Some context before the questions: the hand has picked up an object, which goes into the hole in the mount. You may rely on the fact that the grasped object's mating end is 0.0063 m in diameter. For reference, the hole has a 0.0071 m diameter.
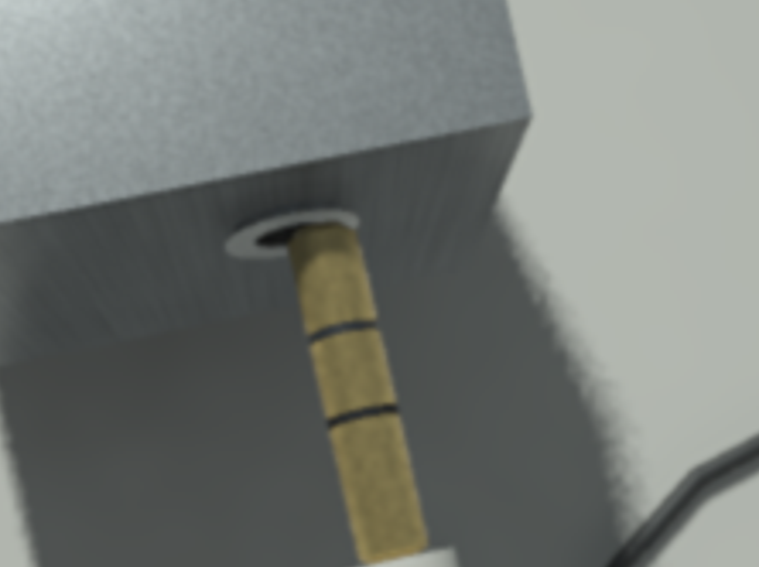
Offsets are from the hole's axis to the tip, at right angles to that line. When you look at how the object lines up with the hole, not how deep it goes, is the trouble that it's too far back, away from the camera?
No
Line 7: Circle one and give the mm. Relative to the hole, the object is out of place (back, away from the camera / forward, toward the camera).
Forward, toward the camera, 5.7 mm
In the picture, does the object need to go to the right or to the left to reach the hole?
It needs to go to the left.
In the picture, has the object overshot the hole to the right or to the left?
It has overshot to the right.
